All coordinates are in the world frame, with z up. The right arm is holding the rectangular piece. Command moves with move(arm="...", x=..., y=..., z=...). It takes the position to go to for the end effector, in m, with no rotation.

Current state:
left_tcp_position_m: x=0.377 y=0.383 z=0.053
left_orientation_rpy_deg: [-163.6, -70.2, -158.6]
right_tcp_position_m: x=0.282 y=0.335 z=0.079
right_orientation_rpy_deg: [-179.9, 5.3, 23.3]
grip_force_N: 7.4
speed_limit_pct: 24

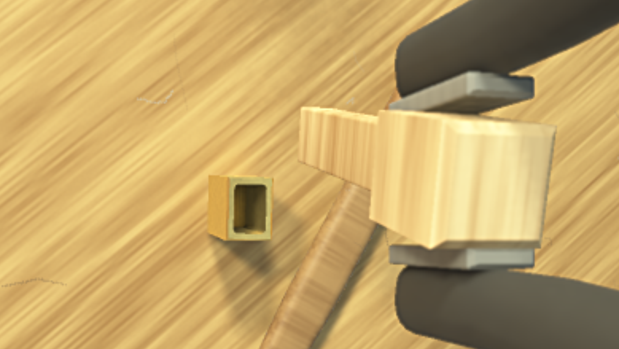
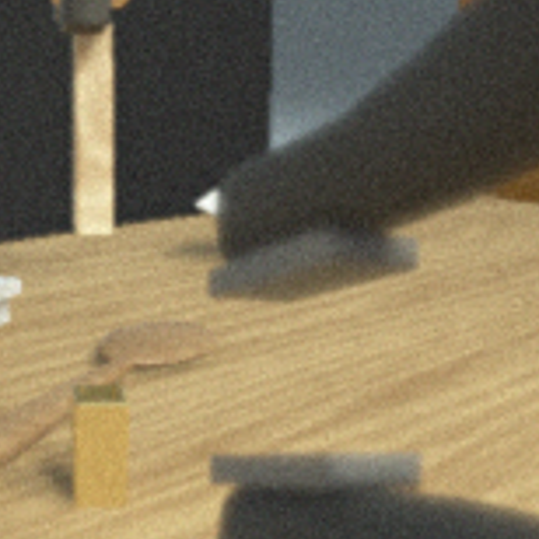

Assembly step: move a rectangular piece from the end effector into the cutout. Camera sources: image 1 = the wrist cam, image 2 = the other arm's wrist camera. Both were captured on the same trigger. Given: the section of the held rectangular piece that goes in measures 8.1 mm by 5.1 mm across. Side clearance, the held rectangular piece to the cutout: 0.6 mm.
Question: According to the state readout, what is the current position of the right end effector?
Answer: x=0.282 y=0.335 z=0.079
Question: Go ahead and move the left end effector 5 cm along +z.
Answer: move(arm="left", x=0.377, y=0.383, z=0.103)
